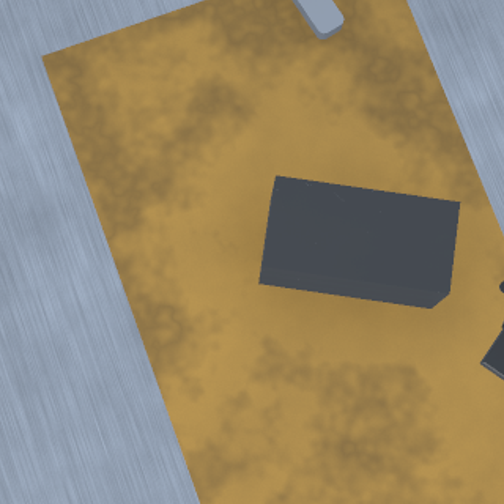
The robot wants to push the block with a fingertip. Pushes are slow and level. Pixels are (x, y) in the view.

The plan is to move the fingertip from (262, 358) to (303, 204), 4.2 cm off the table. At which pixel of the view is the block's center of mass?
(355, 244)

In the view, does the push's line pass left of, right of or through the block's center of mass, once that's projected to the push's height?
Left of it

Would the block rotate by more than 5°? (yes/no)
yes
